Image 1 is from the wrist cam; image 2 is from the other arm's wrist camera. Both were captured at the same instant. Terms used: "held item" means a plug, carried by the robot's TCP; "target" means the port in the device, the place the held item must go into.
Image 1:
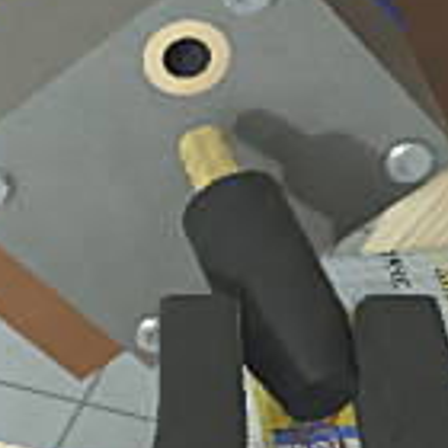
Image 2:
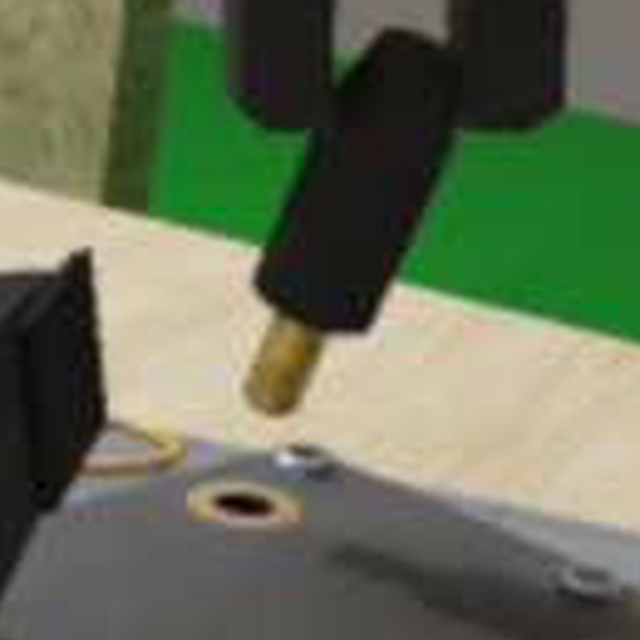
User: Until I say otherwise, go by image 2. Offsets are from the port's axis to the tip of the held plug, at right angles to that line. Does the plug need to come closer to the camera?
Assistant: No.

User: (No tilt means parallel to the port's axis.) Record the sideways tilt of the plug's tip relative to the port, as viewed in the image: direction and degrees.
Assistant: Left, 14°

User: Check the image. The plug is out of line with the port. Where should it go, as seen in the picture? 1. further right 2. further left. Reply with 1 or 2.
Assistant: 2

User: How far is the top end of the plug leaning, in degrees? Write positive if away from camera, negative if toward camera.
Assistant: -8°
